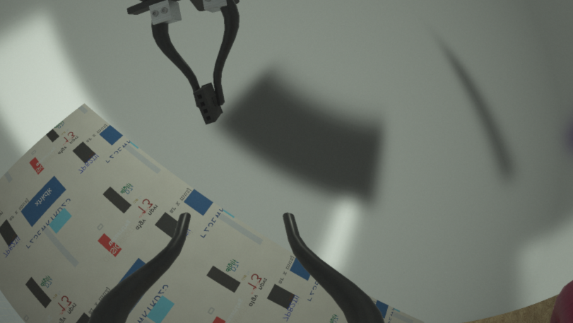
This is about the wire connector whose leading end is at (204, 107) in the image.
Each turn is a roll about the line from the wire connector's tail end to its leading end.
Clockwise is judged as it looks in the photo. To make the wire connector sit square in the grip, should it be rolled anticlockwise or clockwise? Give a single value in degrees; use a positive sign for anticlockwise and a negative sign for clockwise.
-10

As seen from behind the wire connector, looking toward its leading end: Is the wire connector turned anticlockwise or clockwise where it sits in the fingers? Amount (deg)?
clockwise, 10°

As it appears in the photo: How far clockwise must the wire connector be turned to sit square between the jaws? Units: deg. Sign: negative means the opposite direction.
+10

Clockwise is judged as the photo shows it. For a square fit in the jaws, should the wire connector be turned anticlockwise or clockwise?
clockwise
